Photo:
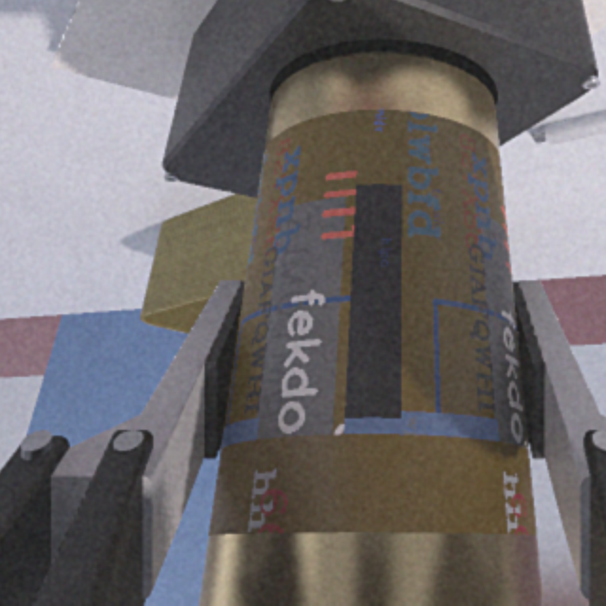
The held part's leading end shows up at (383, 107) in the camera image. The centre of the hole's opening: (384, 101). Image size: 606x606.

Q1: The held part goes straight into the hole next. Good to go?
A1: Yes. It's lined up and straight, so push it straight in.
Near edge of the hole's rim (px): (385, 39)
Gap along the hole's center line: 1.7 mm
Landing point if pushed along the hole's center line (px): (383, 101)
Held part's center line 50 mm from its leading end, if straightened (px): (380, 300)
